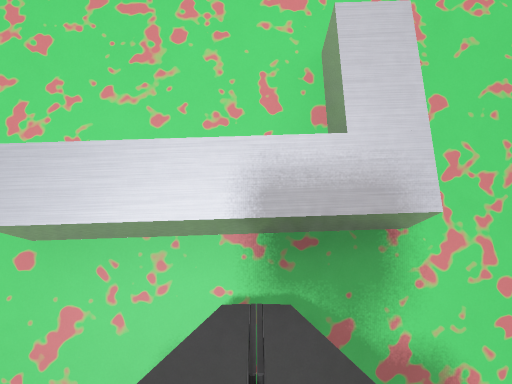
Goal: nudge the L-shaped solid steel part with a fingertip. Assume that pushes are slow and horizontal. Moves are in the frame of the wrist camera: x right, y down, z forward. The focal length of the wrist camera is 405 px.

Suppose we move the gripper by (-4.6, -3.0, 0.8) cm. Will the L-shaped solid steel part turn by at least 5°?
Yes.
